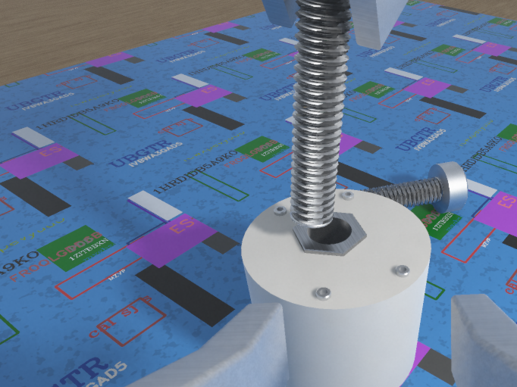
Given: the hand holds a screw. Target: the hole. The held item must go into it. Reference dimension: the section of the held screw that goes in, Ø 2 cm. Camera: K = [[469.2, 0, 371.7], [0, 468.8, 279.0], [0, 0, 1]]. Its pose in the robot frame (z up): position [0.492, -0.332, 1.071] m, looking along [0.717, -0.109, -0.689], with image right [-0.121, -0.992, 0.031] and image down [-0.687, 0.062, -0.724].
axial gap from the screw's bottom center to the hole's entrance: 1.1 cm
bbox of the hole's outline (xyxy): [307, 217, 351, 244]
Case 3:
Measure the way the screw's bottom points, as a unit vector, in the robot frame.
[-0.06, 0.11, -0.99]
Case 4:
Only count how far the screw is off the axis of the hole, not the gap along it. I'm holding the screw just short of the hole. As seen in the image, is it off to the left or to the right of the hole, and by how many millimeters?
To the left, 8 mm
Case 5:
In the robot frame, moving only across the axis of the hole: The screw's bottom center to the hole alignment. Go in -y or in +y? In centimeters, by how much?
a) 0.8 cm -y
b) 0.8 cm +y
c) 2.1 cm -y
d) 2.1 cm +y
a
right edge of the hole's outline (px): [351, 229]
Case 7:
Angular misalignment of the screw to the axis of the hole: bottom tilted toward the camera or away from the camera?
toward
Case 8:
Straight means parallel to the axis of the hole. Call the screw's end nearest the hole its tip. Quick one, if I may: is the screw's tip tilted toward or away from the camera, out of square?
Toward
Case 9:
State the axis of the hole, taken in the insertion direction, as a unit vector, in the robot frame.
[0.00, 0.00, -1.00]
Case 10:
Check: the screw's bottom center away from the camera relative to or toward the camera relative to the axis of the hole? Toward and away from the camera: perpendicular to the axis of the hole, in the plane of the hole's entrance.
toward
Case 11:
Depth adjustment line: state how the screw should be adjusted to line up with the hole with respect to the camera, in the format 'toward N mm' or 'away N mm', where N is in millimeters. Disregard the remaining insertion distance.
away 4 mm
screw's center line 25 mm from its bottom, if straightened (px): [307, 168]
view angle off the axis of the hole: 52 deg
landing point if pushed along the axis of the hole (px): [312, 235]
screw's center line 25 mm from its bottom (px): [314, 166]
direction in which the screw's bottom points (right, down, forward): [-0.14, 0.77, 0.63]
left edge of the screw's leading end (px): [291, 215]
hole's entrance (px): [329, 230]
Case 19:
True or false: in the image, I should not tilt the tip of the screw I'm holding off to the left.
True
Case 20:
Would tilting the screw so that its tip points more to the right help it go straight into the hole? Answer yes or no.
yes
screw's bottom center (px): [311, 217]
